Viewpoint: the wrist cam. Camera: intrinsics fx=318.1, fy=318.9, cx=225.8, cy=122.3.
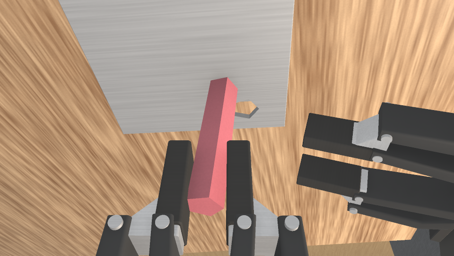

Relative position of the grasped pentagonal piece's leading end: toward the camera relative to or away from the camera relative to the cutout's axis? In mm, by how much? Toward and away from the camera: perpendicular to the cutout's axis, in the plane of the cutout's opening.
toward, 18.2 mm

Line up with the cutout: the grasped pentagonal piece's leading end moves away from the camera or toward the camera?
away

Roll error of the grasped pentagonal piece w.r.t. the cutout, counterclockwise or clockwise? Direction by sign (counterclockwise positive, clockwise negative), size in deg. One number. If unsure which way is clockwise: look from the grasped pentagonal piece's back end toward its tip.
-4.2

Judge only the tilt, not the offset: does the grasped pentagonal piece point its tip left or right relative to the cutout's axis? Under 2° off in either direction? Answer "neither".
right

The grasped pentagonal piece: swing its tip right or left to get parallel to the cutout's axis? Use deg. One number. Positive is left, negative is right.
5.1
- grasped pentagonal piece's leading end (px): (222, 87)
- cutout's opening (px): (244, 109)
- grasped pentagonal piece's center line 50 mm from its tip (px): (209, 168)
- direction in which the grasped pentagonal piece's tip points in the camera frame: [0.10, -0.73, 0.67]
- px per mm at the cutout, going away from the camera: 1.3
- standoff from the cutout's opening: 2.4 mm
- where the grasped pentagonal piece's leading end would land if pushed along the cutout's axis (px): (223, 84)
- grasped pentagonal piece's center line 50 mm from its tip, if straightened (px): (220, 168)
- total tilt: 5.1°
